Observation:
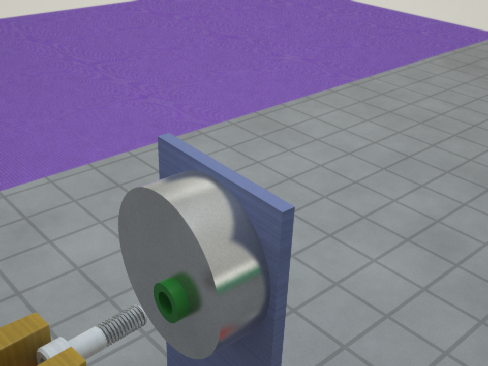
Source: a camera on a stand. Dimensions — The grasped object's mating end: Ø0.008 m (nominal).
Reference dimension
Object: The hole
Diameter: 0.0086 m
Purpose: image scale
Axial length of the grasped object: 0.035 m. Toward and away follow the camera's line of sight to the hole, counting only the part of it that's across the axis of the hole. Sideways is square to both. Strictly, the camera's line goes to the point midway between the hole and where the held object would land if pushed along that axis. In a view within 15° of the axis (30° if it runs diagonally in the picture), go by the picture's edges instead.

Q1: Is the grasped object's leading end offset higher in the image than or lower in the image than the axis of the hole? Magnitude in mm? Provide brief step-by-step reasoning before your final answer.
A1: Leading end at (140, 314), hole at (165, 303)
Gap along the axis ≈ 9.8 mm
Pushed straight in, it lands at (164, 302)
Its miss has a component of 0.8 px up in the image
Scale that way ≈ 2.91 px/mm
Offset = 0.8 / 2.91 = 0.3 mm
So: Higher, 0.3 mm
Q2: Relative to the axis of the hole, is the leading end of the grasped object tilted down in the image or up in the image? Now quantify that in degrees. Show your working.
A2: Leading end at (140, 314)
20 mm back along its center line: (89, 343)
If it were straight, that would be at (85, 340)
The difference has a component of 4.0 px down in the image
At about 3.19 px/mm, that's 4.0 / 3.19 = 1.3 mm
Its rear end leans asin(1.3 / 20) = 4° that way, so its leading end points up in the image
So: Up, 4°
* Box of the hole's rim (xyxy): [158, 291, 172, 314]
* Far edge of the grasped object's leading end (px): (135, 316)
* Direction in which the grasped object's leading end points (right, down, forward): [0.70, -0.32, 0.65]
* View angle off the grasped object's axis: 64°
